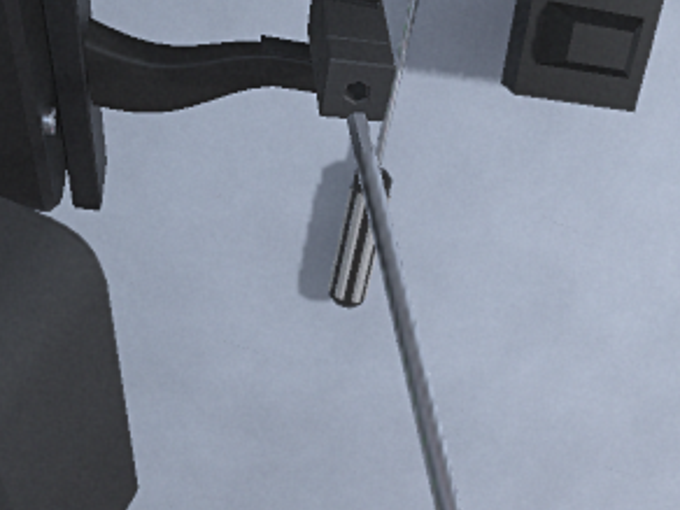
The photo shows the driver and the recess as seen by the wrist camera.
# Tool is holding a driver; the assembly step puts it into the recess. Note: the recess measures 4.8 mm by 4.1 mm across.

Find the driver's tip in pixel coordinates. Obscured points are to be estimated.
(356, 119)
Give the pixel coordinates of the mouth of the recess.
(357, 93)
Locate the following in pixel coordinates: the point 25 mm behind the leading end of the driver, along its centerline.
(381, 225)
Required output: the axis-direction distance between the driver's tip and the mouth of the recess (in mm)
7
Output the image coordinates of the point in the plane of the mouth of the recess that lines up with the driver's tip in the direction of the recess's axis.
(351, 90)
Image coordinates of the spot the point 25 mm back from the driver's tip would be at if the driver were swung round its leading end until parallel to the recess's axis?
(374, 225)
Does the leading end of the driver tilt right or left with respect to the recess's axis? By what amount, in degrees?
3 deg left
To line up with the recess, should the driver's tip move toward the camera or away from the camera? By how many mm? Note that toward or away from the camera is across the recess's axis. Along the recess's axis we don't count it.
1 mm away
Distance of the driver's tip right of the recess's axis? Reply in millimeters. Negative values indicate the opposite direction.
-1
